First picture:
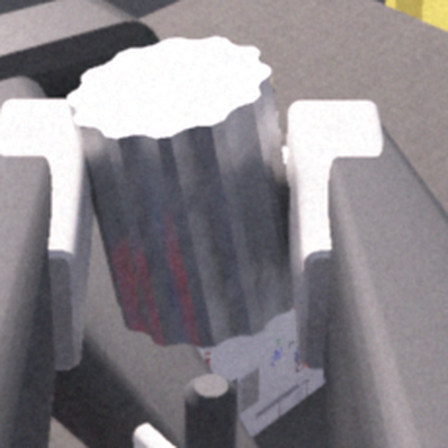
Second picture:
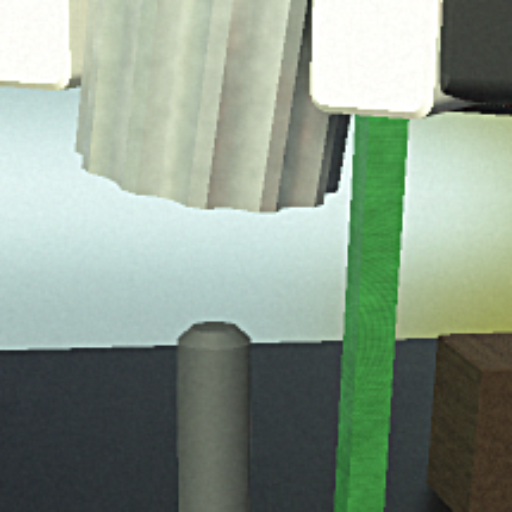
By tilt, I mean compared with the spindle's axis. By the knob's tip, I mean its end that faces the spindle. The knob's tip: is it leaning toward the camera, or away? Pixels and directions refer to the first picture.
toward
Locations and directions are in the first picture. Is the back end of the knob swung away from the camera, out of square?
Yes
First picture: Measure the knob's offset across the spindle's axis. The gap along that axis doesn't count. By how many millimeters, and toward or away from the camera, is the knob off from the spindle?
1.1 mm away from the camera.
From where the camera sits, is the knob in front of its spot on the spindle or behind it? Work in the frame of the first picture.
behind
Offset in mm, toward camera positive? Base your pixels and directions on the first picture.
-1.1 mm
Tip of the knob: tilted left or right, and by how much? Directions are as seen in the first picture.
Right by 10°
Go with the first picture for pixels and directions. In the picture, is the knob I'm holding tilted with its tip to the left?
No
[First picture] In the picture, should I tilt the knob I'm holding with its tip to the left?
Yes
